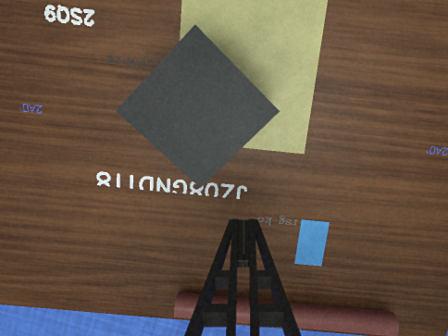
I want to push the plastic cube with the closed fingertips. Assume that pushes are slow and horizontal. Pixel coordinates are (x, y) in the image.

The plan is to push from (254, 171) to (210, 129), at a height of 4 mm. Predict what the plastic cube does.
It slides, and turns clockwise by about 20° (seen from above).
